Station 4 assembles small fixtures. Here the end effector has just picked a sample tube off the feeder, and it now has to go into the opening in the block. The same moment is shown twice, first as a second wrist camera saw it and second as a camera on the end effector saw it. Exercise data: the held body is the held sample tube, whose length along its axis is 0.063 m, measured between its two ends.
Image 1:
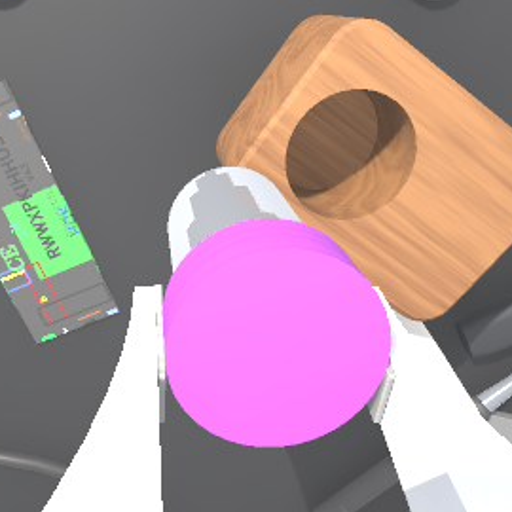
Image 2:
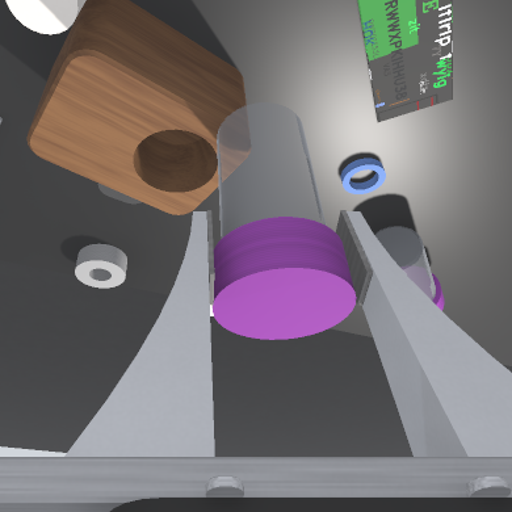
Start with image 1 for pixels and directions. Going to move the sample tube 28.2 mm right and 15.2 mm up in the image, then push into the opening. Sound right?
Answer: Yes. It's already straight, so go ahead.
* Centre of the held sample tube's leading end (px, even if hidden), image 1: (227,224)
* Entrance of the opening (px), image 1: (350,156)
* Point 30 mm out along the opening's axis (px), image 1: (395,190)
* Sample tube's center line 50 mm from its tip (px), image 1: (262,316)
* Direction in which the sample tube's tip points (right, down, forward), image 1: [0.00, -0.41, 0.91]
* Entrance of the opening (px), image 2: (175,163)
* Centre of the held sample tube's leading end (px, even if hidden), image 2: (259,136)
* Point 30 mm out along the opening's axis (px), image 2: (172,228)
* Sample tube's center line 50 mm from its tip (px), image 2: (276,262)
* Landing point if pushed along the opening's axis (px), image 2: (258,129)
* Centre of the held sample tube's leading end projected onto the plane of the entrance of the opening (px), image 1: (225,220)
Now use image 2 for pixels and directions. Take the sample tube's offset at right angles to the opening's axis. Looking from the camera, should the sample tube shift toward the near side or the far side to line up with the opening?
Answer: Far side
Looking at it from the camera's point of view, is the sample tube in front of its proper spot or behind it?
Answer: front
